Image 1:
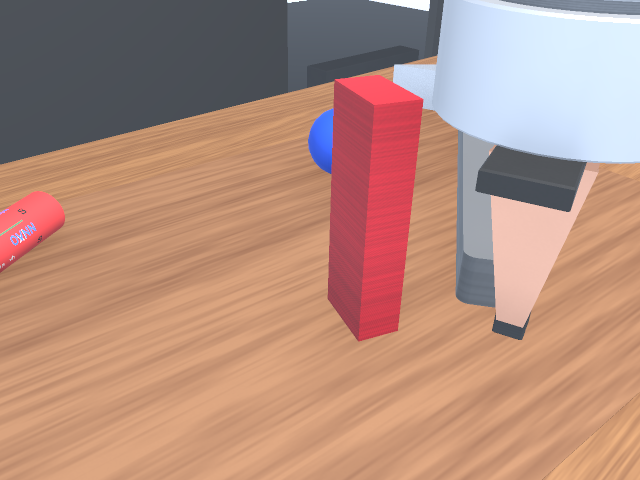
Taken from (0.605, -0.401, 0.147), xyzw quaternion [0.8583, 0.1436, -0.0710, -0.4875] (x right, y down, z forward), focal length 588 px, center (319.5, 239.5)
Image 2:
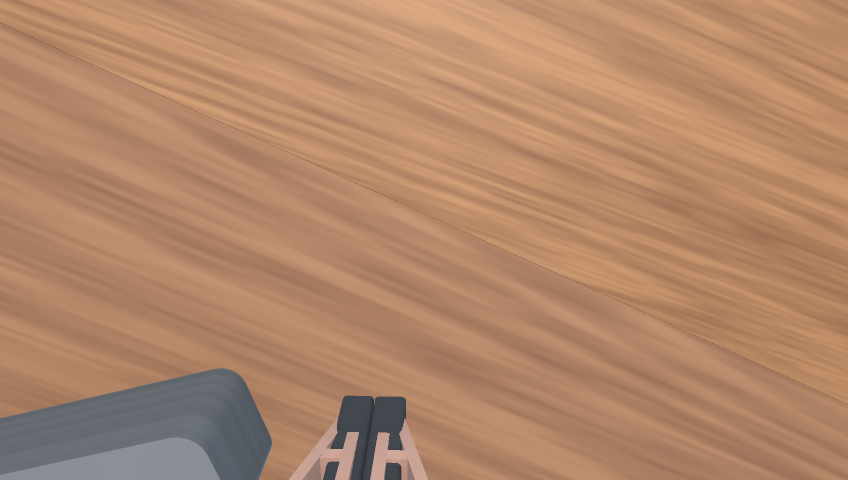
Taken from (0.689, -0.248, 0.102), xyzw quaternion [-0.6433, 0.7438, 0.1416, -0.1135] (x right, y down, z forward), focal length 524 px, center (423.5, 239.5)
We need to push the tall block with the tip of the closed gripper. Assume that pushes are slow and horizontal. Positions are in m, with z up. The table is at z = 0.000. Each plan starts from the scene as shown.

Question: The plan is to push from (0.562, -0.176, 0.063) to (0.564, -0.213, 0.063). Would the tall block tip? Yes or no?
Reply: Yes

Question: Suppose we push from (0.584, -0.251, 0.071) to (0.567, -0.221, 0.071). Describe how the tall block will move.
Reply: It starts to tip over.
